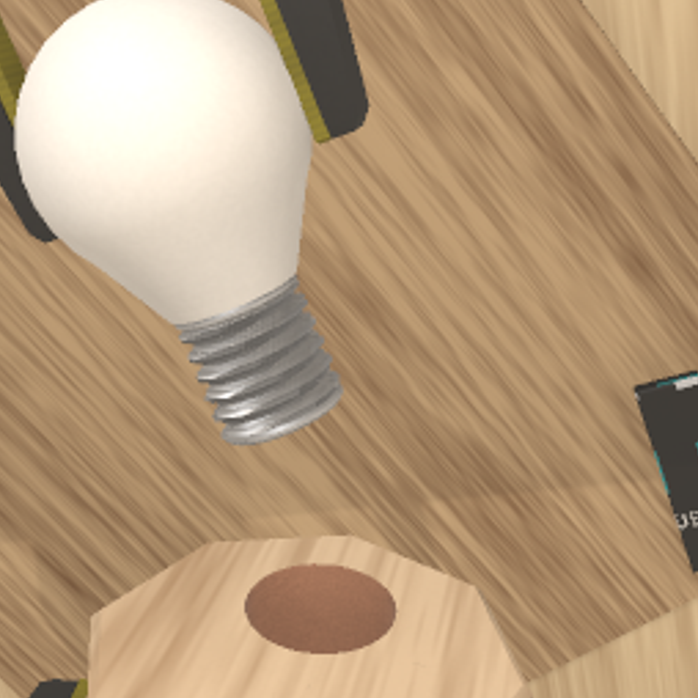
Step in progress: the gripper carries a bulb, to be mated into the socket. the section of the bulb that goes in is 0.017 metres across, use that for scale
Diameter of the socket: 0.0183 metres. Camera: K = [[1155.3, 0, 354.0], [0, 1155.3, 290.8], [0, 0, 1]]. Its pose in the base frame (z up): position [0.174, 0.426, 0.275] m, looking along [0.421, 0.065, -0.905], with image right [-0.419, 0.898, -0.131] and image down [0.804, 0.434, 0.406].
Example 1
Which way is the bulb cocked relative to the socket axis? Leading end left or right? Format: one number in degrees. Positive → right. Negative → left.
24

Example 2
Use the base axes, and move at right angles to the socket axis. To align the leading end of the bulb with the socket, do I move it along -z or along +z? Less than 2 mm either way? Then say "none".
+z

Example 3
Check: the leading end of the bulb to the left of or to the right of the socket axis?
left

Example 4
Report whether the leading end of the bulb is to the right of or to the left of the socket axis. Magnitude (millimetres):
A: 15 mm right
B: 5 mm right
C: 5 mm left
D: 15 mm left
C

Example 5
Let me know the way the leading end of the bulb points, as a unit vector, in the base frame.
[0.67, 0.73, 0.13]

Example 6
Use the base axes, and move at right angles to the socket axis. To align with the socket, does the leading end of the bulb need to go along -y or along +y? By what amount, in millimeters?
7 mm +y

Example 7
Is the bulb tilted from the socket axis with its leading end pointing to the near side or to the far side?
near side

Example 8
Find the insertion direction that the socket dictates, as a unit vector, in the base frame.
[0.92, 0.38, 0.09]

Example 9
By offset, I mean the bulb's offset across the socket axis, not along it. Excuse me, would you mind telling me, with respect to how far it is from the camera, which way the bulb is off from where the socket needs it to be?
Too far from the camera

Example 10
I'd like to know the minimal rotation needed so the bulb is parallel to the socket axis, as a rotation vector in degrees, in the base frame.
[1, 3, -25]
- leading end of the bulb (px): (284, 415)
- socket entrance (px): (320, 606)
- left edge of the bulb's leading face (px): (229, 437)
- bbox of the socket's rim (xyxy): [244, 564, 396, 653]
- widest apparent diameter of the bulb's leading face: 121 px
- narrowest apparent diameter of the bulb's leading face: 35 px
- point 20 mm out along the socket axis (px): (328, 457)
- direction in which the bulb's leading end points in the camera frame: [0.36, 0.91, 0.21]
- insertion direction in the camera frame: [-0.05, 0.94, 0.33]
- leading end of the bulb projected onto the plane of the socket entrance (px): (280, 537)
